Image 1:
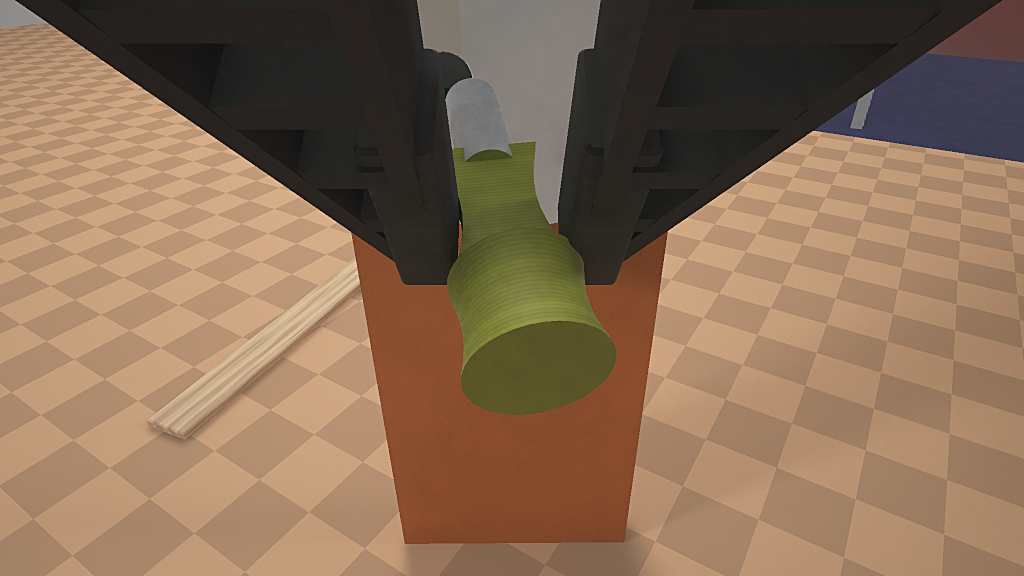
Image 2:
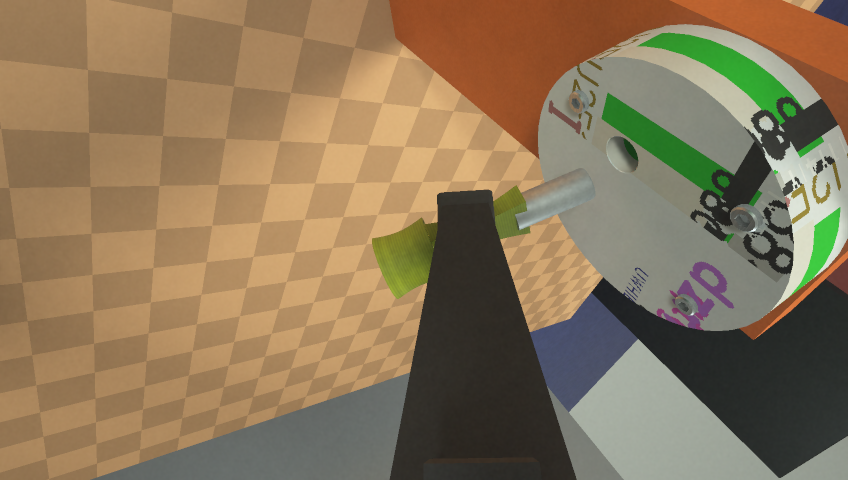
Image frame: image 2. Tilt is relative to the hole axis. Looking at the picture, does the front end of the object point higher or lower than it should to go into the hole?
lower

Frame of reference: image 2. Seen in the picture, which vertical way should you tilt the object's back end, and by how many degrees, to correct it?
Down, 8°

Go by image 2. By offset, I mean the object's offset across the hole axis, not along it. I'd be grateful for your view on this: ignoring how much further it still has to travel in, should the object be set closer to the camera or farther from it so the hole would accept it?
closer

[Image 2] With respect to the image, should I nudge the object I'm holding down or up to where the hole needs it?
up

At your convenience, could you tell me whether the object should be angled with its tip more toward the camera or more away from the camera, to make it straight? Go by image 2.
Away

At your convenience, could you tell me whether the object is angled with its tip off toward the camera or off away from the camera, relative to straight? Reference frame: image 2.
Toward

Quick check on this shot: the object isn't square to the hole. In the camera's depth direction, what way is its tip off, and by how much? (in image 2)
Toward the camera, 16°
